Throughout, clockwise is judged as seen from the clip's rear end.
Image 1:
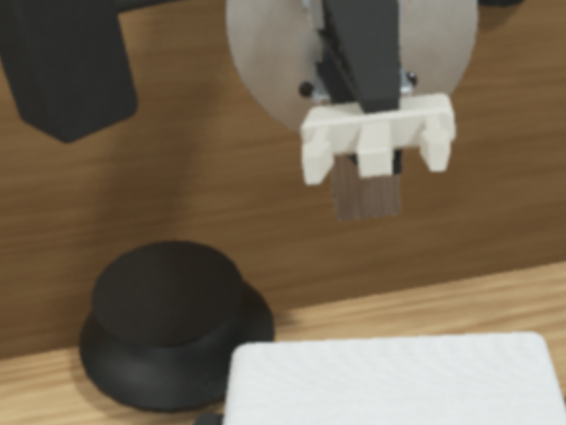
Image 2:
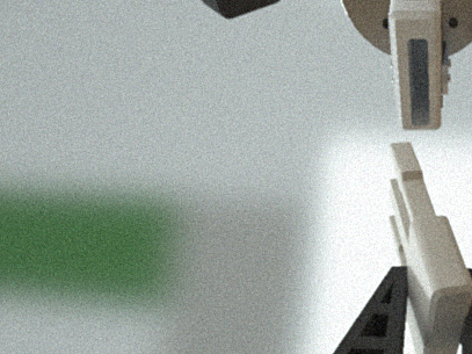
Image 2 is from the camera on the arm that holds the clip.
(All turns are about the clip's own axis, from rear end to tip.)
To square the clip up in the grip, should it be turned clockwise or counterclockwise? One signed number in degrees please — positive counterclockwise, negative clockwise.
+4
